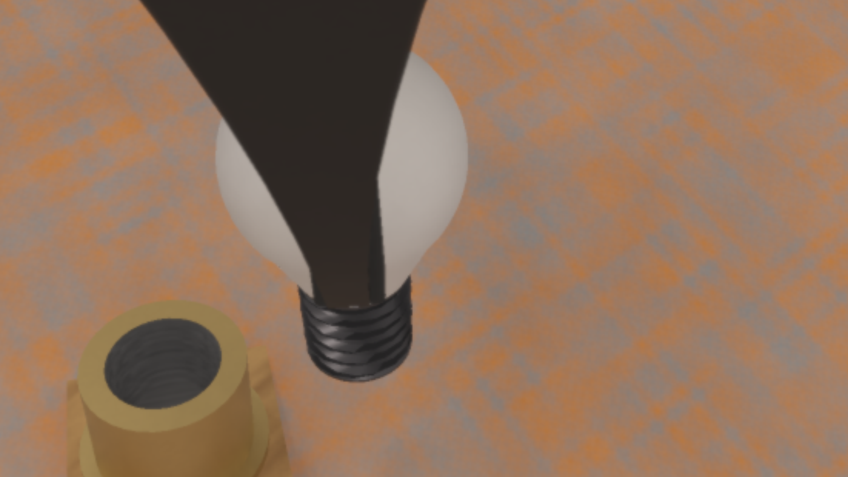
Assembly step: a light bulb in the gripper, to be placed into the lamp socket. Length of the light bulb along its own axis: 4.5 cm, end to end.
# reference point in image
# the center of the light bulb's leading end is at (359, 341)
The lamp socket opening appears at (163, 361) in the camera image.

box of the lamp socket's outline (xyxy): [104, 318, 221, 409]
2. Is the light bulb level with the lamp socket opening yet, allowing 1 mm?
yes
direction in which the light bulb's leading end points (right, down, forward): [0.05, 0.81, 0.58]
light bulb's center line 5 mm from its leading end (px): (357, 315)
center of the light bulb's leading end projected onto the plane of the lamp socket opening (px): (359, 344)
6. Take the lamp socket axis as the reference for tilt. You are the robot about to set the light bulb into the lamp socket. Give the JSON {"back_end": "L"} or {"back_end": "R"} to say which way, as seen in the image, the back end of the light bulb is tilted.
{"back_end": "L"}
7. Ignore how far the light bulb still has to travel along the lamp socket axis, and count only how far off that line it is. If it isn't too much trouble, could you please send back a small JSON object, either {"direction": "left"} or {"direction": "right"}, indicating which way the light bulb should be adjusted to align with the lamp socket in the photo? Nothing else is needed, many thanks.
{"direction": "left"}
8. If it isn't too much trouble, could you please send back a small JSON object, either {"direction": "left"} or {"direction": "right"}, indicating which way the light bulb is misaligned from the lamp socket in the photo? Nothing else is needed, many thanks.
{"direction": "right"}
